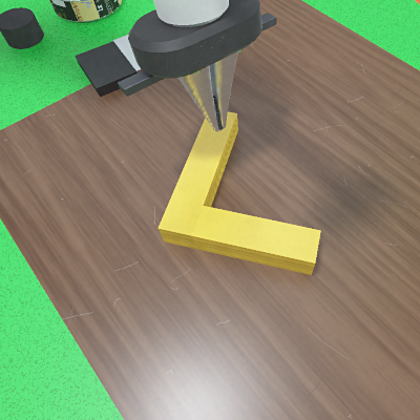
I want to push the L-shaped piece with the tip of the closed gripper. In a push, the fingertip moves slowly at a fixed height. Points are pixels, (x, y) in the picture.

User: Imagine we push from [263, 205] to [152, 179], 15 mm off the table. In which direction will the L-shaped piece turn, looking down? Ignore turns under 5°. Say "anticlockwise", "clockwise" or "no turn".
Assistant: no turn
